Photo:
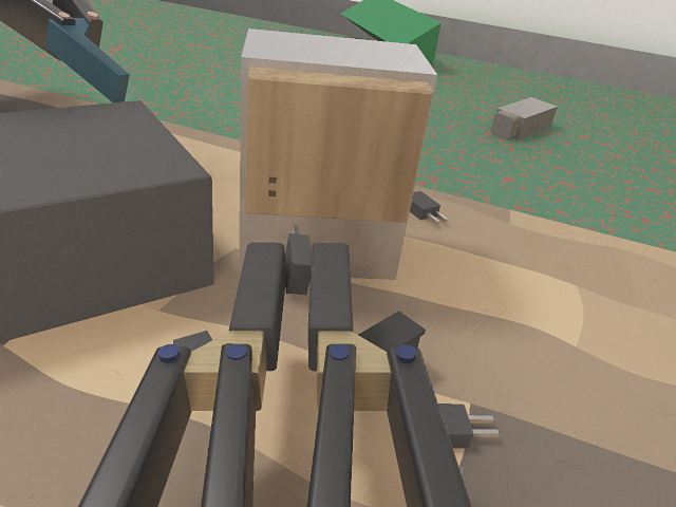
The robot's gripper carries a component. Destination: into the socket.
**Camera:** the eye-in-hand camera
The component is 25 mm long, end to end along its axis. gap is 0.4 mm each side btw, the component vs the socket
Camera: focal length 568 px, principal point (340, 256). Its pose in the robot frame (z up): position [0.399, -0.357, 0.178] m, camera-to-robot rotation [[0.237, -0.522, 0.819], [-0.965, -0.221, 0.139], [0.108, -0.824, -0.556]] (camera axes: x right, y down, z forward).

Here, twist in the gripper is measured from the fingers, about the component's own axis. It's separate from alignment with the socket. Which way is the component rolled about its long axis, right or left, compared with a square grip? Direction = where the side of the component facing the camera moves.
right

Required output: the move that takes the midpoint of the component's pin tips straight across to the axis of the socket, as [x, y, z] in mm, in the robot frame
[-2.3, 7.2, 8.1]

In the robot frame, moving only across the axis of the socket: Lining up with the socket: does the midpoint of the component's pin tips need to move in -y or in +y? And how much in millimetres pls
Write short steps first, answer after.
Move right ≈ -7.3 mm, along [0.31, -0.95, 0.03]
Move away from the camera ≈ -8.4 mm, along [0.01, -0.03, -1.00]
y: -7.3 × -0.95 + -8.4 × -0.03 = 7.2 mm
Answer: 7.2 mm +y

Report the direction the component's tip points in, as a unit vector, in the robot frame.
[0.93, 0.37, 0.00]

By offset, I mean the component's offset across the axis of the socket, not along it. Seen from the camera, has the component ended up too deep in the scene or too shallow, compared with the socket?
Too deep

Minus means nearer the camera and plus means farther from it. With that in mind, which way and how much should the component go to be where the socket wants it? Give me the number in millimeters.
-8.4 mm

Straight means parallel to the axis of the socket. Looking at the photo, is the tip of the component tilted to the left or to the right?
To the left.

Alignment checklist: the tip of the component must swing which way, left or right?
right

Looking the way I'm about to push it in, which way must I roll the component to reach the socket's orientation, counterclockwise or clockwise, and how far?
Counterclockwise, 6°.

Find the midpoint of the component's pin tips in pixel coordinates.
(293, 233)

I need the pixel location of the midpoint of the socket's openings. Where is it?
(272, 187)

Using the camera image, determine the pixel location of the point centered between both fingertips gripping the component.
(298, 263)

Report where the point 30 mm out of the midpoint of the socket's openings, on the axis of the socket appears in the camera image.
(269, 235)

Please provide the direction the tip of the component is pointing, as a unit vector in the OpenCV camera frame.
[-0.14, -0.57, 0.81]

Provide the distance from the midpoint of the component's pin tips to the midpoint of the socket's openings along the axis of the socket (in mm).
15.6

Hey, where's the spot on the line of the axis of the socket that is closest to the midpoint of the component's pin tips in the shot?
(271, 210)

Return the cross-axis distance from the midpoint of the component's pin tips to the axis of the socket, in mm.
11.1
